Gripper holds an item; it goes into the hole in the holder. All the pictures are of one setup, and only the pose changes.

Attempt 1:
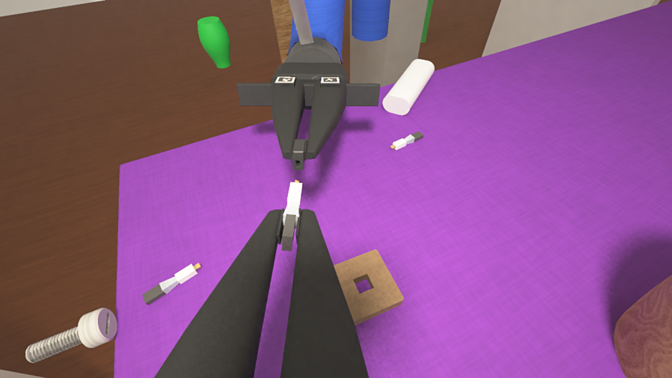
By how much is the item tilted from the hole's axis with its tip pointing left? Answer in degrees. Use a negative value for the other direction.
0
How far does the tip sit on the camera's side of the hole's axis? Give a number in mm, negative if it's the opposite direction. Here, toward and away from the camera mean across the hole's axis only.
1
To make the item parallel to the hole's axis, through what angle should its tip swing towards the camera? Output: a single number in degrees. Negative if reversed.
0
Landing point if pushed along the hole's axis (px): [300, 162]

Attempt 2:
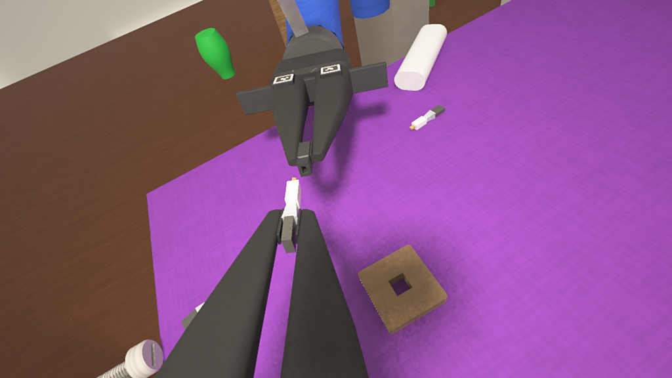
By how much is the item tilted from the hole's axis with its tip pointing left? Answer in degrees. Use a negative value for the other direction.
1
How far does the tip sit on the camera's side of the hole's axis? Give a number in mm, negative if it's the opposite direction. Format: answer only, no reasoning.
-3
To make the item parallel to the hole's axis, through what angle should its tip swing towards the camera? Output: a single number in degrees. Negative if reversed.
-3
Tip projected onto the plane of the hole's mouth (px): [295, 174]

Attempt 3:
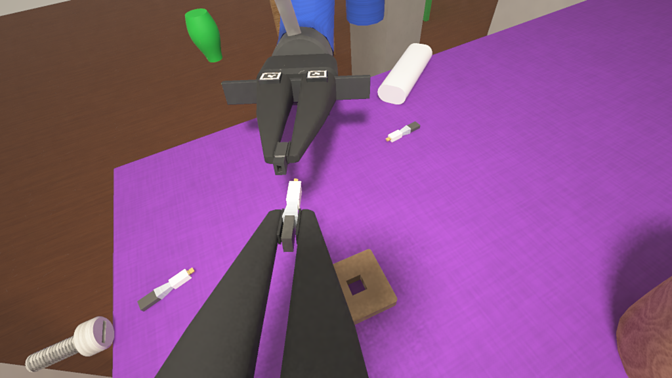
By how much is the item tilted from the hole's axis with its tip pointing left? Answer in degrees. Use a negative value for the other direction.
0
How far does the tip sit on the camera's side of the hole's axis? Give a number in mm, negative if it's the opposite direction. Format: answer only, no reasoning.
4
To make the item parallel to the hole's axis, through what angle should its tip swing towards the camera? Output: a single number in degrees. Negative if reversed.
0
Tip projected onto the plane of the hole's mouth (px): [298, 166]

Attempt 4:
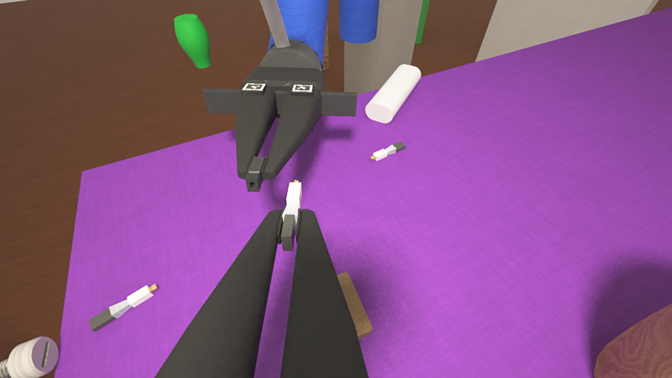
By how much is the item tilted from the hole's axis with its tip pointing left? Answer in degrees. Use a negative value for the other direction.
0
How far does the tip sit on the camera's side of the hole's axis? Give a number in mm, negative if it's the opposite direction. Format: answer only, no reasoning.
9
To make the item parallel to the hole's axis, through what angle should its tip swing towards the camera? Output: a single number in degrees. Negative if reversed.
0
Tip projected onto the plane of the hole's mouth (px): [296, 182]

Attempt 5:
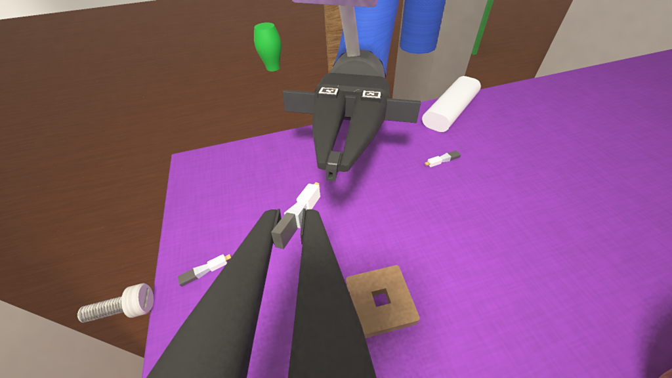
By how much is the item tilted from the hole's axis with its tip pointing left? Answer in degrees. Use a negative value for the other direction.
-12
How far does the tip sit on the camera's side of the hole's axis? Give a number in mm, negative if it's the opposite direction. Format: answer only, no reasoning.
8
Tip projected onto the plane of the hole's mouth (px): [325, 161]

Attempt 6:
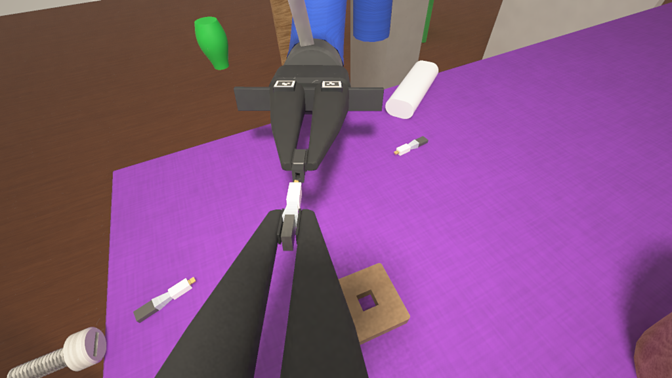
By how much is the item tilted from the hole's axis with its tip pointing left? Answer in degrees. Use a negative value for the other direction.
0
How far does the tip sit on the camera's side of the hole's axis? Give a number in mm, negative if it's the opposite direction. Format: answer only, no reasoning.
0
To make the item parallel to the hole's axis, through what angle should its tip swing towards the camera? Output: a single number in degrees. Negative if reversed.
0
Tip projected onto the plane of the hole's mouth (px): [297, 176]

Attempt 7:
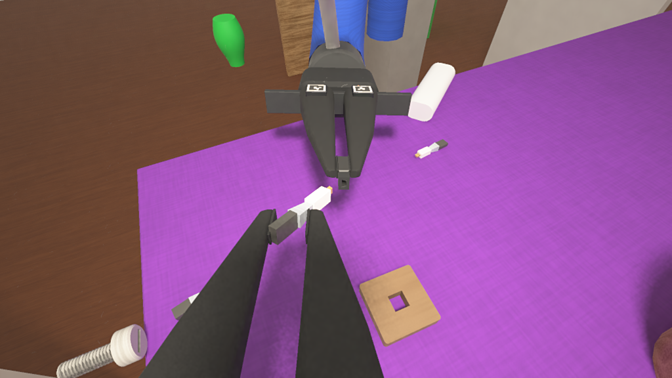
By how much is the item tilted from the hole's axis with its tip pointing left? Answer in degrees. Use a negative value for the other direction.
-34
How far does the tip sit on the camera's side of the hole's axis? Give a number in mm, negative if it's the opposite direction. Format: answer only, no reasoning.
5
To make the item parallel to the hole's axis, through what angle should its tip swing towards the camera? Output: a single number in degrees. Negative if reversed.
8
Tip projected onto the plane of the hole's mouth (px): [330, 176]

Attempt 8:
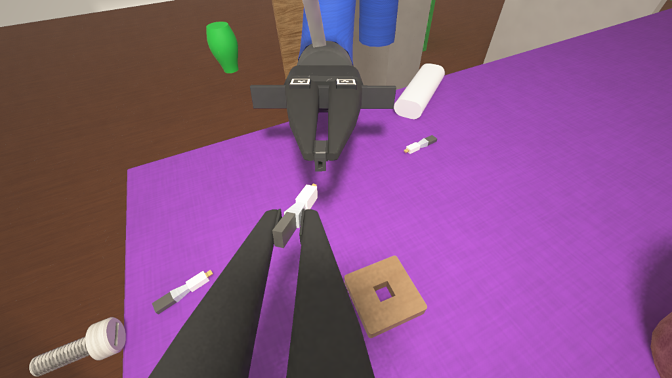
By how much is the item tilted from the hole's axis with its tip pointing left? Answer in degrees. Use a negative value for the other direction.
-18
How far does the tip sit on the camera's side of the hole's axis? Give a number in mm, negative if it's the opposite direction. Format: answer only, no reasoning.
-5
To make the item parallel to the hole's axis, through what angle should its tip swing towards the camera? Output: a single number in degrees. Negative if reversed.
2
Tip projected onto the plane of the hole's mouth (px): [316, 172]
